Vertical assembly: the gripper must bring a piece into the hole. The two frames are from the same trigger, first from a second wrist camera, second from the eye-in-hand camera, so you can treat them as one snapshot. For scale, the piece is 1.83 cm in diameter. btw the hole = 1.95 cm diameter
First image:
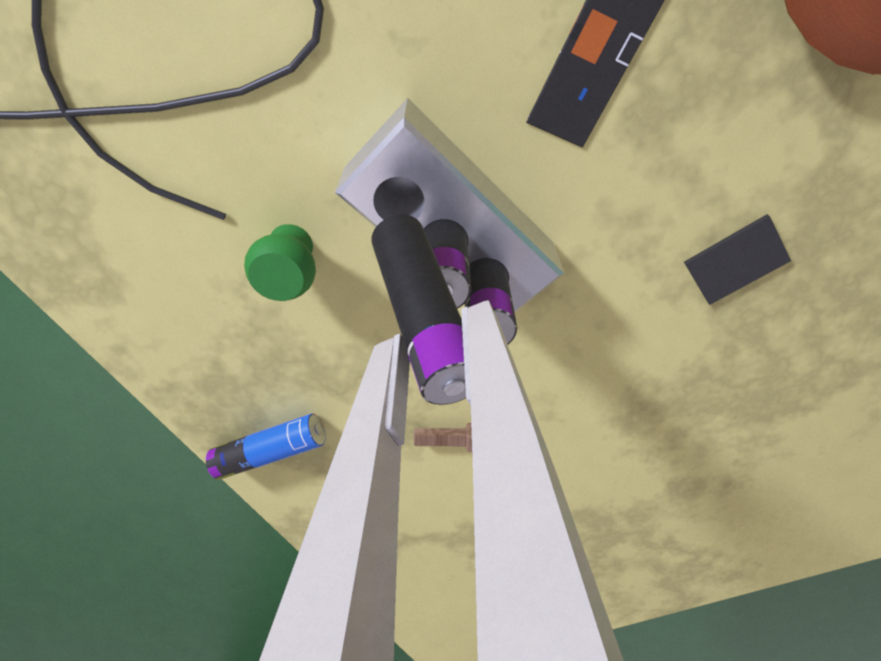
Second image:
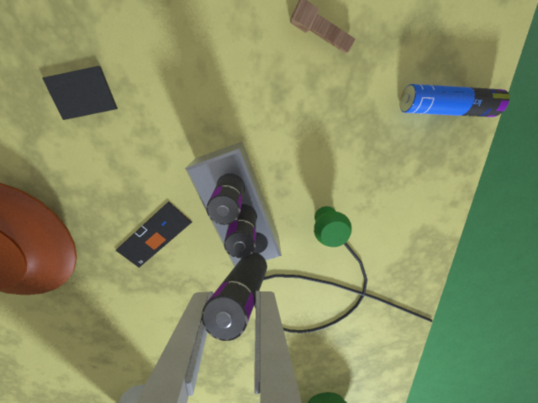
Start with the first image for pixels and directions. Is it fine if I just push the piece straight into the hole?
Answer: Not yet. Swing the piece's rear end 18° left and 12° to the near side, pivoting on its leading end. Shift the piece 1.2 mm left. Then push it straight in.
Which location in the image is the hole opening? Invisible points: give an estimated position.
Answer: (398, 201)
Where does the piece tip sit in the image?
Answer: (397, 235)
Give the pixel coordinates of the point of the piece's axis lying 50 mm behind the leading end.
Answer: (438, 344)
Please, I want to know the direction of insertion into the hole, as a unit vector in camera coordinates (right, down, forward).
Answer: [0.00, -0.56, 0.83]
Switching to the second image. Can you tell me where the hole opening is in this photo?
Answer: (255, 243)
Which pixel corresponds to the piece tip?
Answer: (253, 265)
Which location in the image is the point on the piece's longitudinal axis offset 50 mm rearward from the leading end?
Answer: (233, 300)
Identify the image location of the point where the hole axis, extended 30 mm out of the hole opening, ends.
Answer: (254, 268)
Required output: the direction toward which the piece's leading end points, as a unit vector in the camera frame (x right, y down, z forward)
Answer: [0.11, -0.05, 0.99]
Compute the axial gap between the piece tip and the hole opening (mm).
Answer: 28.5 mm
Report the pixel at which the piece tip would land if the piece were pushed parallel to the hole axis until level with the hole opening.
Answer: (254, 242)
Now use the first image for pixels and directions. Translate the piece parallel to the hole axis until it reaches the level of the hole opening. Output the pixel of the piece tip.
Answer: (401, 203)
